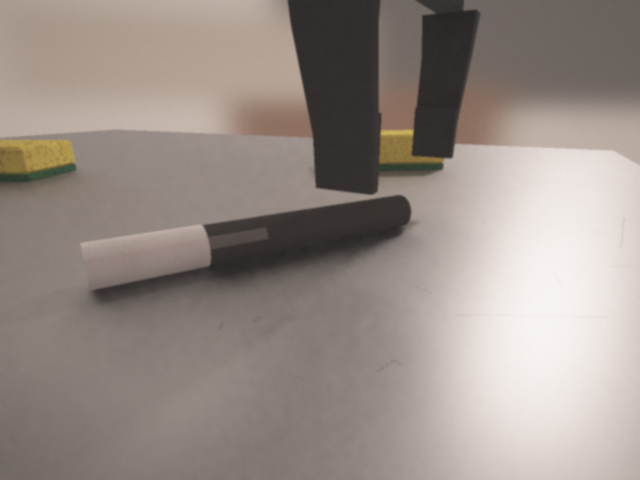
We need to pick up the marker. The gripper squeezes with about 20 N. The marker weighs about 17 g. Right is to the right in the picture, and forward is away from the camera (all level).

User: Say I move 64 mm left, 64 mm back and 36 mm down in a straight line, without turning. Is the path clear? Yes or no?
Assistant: No
